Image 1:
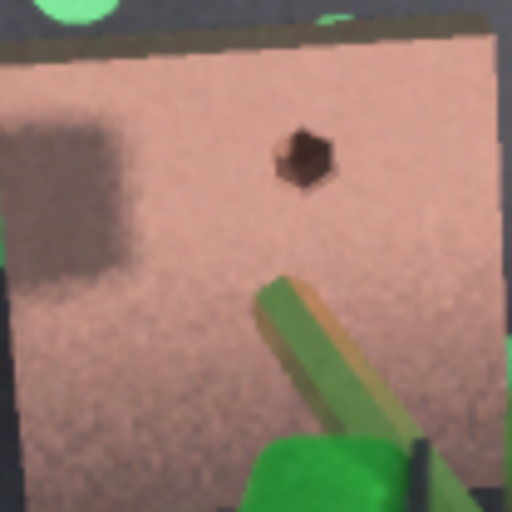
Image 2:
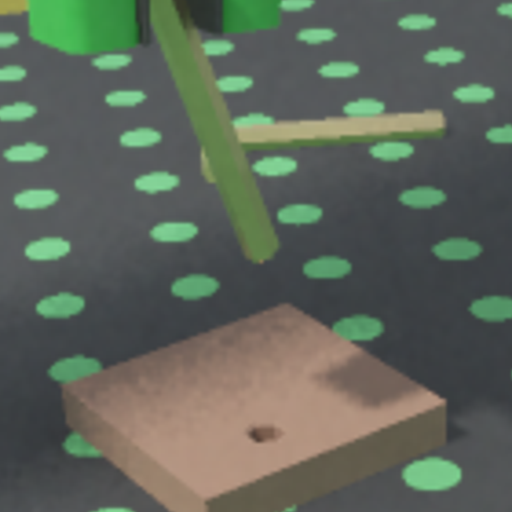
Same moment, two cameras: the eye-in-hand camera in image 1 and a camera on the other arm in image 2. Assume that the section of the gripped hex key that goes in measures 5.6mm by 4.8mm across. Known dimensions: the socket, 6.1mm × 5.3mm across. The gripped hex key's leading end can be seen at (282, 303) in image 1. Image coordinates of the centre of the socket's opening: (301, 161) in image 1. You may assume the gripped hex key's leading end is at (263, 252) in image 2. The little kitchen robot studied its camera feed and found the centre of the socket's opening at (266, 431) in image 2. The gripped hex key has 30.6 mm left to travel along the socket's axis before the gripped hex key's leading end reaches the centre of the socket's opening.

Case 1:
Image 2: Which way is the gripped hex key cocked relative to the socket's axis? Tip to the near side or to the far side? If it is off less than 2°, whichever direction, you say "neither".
far side
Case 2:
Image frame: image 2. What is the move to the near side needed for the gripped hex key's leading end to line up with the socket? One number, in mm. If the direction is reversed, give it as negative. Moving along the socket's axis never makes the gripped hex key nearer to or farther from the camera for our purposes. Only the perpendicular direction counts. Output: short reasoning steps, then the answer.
Image 2: tip at (263, 252), socket at (266, 431)
Image 1: tip at (282, 303), socket at (301, 161)
Let g be the gap along the axis, d the offset away from image 2's camera, and s the offset to the right in image 2
s ≈ 1.4 mm
In image 2 it looks 27.0 mm out along the axis: 0.86 g + 0.5 d = 27.0
In image 1 it looks 11.3 mm out along the axis: 0.36 g + 0.81 d - 0.46 s = 11.3
Solving: g = 30.8 mm, d = 1.1 mm
So: 1.1
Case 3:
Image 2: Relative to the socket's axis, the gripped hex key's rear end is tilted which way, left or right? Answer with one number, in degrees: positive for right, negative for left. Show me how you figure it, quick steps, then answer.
Tip at (263, 252)
30 mm back along its center line: (195, 79)
If it were straight, that would be at (250, 55)
The difference has a component of 57.1 px left
At about 7.02 px/mm, that's 57.1 / 7.02 = 8.1 mm
Its rear end leans asin(8.1 / 30) = 16° that way, so its tip points right
So: -16
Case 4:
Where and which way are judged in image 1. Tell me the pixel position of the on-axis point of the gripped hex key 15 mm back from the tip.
(342, 388)
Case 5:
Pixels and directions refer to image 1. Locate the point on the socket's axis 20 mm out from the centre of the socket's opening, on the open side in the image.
(303, 245)
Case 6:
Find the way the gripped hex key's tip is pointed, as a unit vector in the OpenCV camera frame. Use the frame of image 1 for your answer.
[-0.40, -0.20, 0.90]
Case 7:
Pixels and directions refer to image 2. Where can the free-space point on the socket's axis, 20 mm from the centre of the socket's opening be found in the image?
(258, 320)
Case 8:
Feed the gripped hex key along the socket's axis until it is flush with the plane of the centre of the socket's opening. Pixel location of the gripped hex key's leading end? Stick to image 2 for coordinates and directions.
(274, 427)
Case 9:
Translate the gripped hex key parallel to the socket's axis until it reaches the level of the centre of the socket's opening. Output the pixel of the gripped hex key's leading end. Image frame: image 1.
(283, 165)
